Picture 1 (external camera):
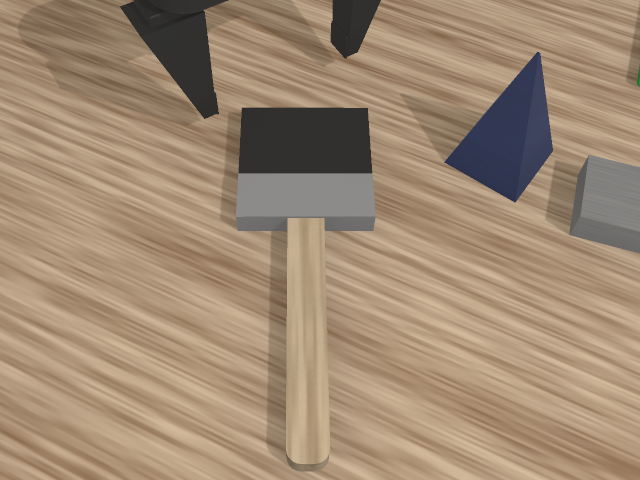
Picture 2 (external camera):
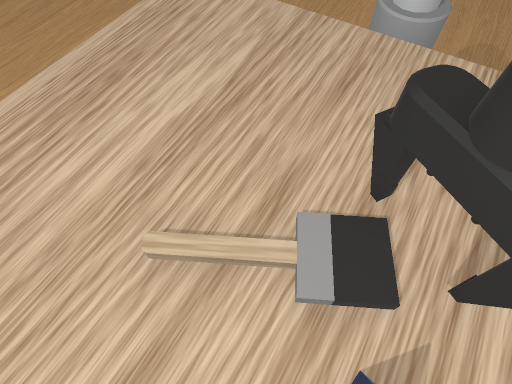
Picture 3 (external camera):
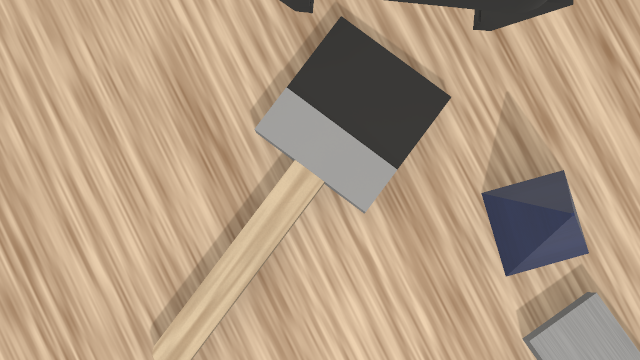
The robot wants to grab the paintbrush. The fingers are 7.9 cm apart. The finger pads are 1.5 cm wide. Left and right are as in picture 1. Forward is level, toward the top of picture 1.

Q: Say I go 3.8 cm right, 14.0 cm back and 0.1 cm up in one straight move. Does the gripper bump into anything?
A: No
